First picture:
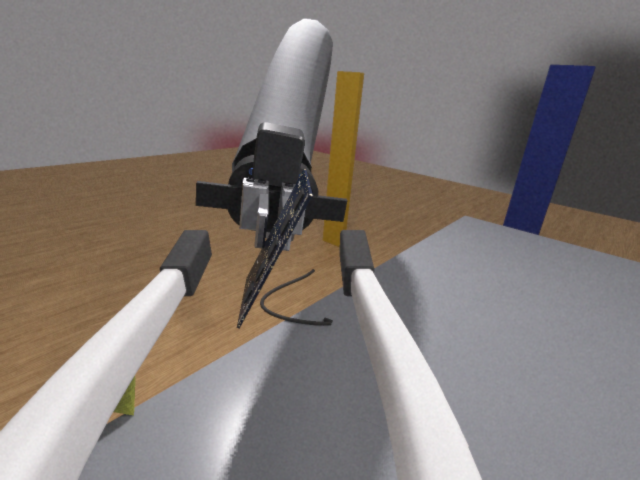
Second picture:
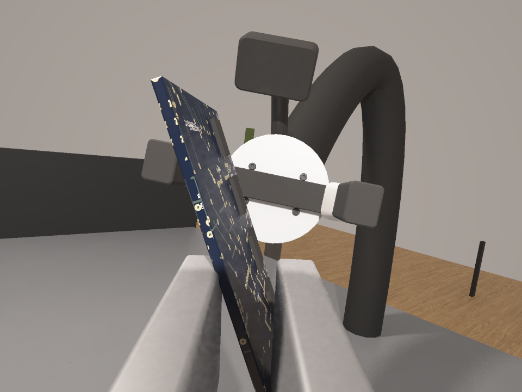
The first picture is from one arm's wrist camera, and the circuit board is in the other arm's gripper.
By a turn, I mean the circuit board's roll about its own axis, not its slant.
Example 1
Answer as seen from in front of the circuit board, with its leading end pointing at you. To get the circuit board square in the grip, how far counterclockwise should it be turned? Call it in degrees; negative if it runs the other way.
+19.8

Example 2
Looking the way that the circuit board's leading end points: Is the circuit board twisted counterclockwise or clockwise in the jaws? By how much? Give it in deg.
Counterclockwise, 19.8 degrees
